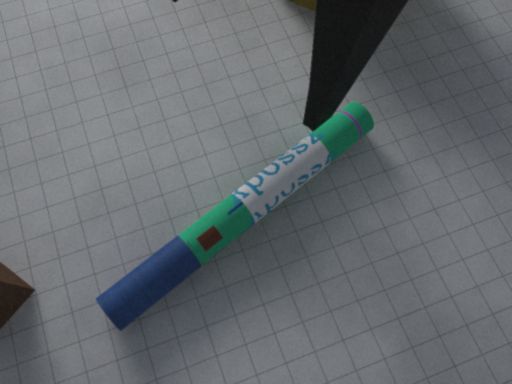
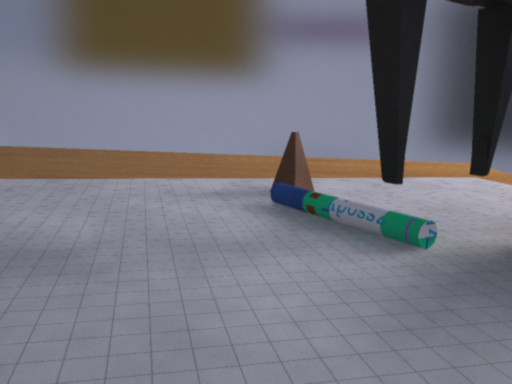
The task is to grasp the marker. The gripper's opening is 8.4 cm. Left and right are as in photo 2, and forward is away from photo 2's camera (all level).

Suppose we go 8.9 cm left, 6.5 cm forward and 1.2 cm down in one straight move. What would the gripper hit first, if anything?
Nothing
